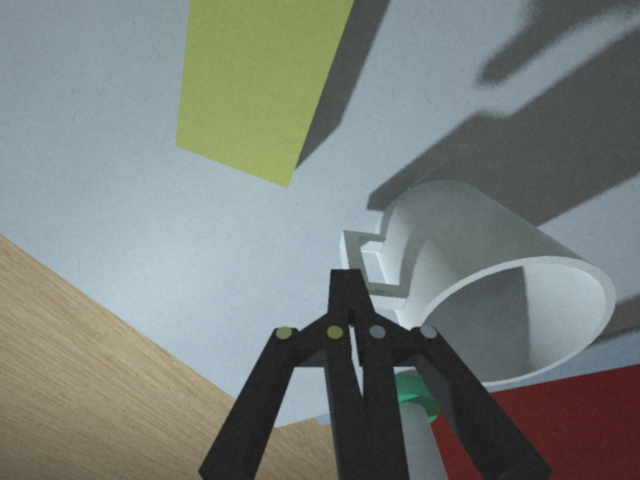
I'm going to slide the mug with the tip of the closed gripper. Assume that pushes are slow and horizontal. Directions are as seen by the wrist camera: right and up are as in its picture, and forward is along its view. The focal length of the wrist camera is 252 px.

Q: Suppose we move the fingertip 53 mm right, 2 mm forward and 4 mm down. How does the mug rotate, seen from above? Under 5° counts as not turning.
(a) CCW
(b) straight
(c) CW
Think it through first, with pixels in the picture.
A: The push goes from (345, 277) to (466, 284).
In the picture, it goes mostly right.
The center of mass is at (444, 263). Projected to the push's height, it's at (482, 318).
The push's line passes above the center of mass.
Pushing right, above the center of mass, turns it clockwise.
Answer: c
